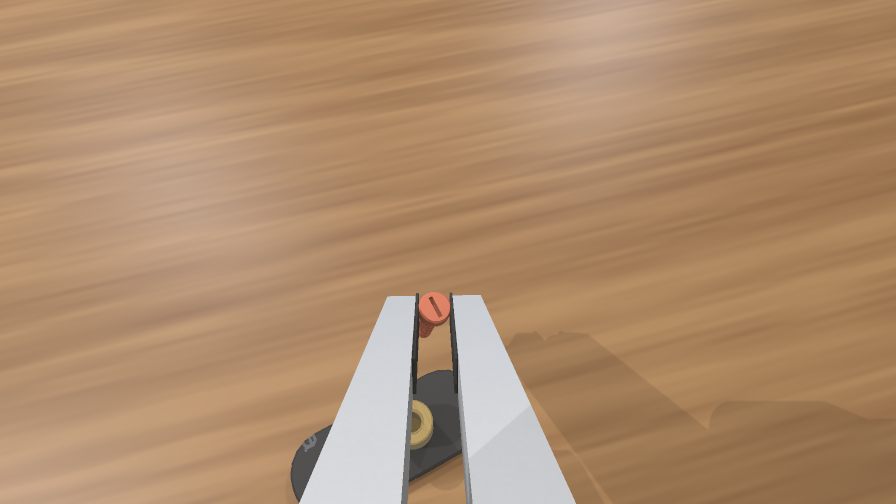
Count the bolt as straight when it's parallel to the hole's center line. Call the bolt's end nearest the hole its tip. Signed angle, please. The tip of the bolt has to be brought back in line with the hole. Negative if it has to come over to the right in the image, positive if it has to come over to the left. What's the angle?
-10°

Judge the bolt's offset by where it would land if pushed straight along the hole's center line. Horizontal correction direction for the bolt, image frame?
left

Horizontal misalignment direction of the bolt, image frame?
right

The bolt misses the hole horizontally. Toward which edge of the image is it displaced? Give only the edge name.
right

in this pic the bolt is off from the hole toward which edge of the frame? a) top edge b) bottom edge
a
